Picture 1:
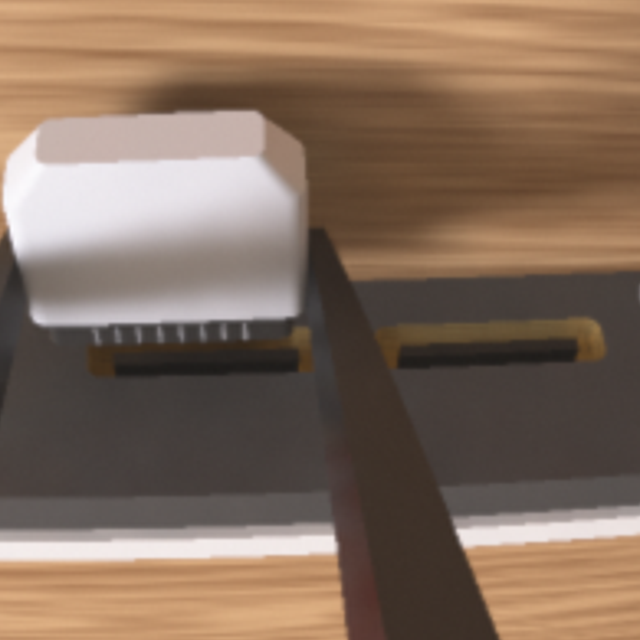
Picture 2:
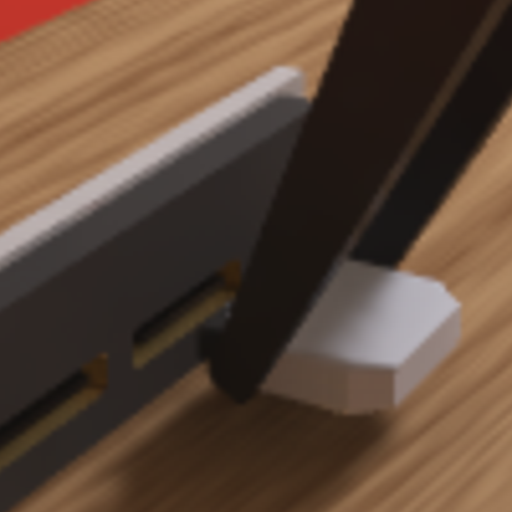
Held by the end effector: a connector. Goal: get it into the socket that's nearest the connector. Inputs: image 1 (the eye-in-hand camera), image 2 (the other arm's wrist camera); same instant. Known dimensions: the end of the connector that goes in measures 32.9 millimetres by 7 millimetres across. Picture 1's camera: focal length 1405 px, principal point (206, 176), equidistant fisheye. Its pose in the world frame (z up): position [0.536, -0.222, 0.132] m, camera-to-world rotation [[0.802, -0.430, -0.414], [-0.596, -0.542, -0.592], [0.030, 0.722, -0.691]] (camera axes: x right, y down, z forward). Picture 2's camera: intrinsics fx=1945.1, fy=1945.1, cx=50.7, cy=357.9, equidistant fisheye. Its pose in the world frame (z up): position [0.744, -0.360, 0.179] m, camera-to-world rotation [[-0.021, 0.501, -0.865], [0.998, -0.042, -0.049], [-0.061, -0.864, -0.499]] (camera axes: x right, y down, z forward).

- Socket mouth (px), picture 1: (206, 352)
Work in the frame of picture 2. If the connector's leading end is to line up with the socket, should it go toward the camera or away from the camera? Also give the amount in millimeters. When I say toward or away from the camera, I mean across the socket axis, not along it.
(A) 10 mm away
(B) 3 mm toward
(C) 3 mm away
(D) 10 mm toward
B
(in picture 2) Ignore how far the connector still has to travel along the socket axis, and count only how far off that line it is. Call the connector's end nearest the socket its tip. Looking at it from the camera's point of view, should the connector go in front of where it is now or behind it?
front
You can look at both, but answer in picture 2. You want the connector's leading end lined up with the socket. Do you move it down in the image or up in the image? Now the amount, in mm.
Down, 4 mm
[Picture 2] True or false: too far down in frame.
False
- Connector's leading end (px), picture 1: (172, 323)
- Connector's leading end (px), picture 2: (244, 306)
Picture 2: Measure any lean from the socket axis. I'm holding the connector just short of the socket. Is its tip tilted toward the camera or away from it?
Toward the camera.
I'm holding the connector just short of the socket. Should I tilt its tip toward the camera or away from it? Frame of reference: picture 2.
Away from the camera.
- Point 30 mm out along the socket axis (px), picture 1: (206, 210)
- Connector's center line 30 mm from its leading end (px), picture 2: (398, 347)
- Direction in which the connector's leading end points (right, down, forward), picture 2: [-0.82, -0.24, 0.52]
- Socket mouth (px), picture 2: (188, 311)
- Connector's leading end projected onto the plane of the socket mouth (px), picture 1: (173, 361)
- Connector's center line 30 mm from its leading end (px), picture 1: (153, 170)
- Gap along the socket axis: 9 mm
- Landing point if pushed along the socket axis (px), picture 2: (203, 293)
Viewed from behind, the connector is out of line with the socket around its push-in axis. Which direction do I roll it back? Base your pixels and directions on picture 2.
Counterclockwise
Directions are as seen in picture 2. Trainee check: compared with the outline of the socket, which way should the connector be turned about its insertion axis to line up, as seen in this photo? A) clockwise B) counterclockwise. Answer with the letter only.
B
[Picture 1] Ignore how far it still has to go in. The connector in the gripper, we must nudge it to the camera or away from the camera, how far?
Away from the camera, 1 mm.
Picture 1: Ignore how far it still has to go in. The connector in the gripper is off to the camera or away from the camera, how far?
To the camera, 1 mm.
